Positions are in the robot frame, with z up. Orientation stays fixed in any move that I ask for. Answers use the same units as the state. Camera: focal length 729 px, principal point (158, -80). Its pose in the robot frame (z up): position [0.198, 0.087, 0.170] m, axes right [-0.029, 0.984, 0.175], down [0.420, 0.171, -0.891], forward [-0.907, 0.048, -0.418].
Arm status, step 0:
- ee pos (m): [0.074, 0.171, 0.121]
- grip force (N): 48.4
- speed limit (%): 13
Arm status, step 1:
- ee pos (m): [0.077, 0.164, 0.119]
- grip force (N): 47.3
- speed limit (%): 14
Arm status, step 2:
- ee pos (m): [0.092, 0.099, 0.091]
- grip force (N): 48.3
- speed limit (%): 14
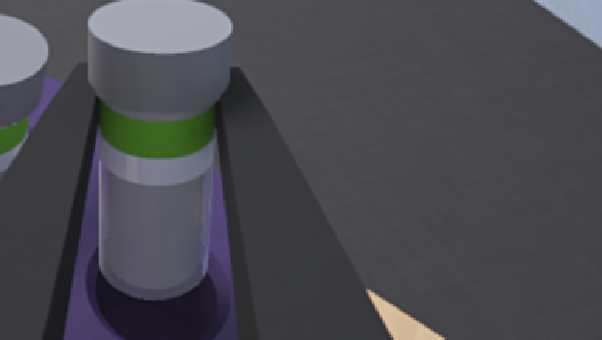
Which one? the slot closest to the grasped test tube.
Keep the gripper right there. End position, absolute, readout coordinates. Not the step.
[0.092, 0.099, 0.091]

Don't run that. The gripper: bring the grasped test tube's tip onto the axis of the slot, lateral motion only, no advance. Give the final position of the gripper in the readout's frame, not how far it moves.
[0.094, 0.101, 0.091]
